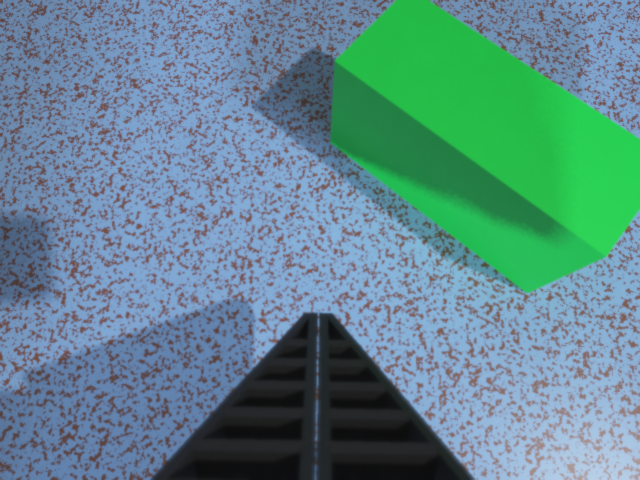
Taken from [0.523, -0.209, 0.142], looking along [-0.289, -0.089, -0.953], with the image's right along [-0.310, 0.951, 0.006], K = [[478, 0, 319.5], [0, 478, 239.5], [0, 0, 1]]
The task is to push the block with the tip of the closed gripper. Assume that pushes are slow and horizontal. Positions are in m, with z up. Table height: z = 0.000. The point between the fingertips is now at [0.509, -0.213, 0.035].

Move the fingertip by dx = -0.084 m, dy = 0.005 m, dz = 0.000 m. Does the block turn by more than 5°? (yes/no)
yes

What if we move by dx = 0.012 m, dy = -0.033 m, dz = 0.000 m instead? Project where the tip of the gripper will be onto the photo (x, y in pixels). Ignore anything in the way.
[162, 327]

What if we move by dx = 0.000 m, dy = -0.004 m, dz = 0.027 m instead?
[293, 291]
